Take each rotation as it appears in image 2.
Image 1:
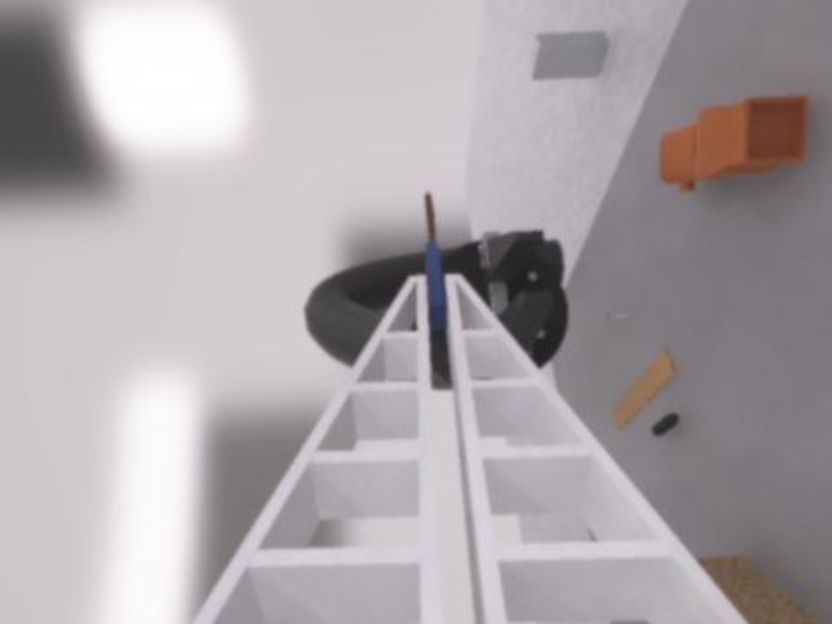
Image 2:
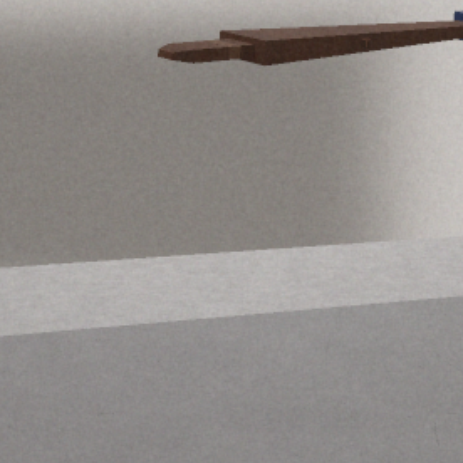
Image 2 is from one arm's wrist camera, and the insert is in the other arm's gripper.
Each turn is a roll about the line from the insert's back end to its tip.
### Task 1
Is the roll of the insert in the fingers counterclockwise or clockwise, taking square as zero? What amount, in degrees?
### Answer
Clockwise, 9 degrees
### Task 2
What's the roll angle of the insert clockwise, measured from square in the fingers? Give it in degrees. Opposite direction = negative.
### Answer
9
